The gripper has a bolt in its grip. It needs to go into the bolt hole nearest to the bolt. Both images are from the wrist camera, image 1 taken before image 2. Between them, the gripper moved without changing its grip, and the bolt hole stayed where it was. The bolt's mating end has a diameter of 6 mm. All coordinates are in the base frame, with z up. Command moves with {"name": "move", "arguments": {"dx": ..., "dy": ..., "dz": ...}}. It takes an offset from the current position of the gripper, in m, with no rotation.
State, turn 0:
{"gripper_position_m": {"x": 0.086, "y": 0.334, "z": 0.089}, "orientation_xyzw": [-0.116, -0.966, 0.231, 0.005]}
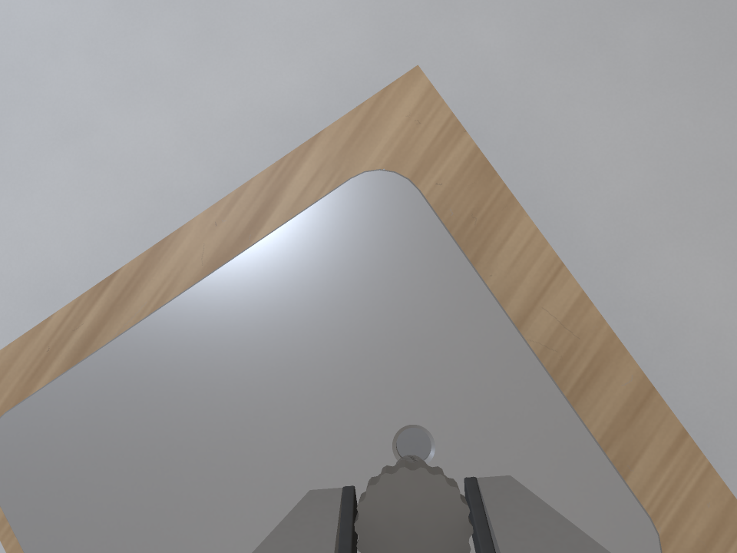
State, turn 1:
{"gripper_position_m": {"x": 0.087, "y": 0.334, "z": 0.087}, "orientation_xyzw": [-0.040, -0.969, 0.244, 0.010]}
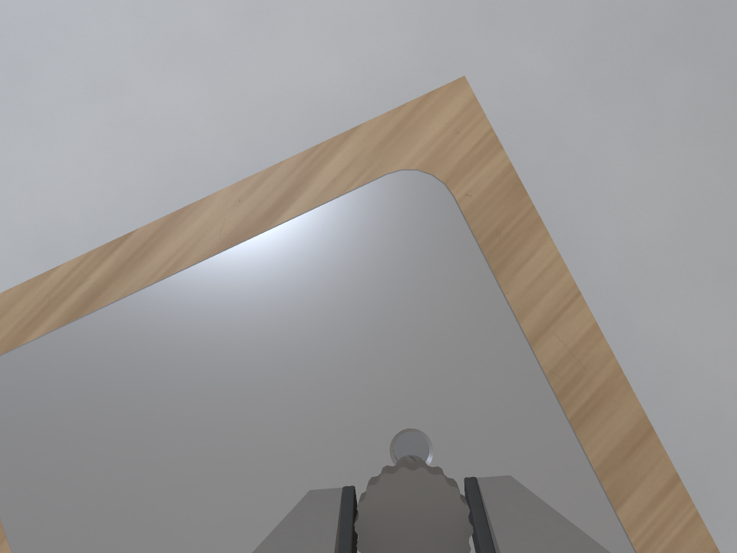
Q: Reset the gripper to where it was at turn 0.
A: {"name": "move", "arguments": {"dx": -0.001, "dy": 0.000, "dz": 0.002}}

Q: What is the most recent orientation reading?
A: [-0.040, -0.969, 0.244, 0.010]
